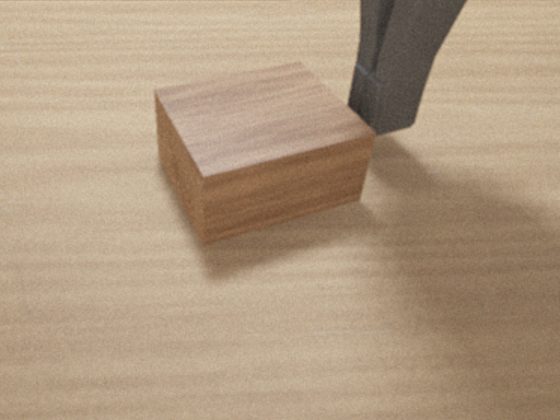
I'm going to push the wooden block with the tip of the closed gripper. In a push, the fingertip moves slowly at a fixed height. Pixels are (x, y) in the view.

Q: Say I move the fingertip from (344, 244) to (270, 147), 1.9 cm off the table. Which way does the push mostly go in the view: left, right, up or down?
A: up

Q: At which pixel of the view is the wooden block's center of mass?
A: (256, 144)

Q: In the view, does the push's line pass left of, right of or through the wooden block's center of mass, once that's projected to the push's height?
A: Through it

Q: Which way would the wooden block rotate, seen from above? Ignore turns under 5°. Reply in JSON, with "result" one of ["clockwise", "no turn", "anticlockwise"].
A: {"result": "no turn"}
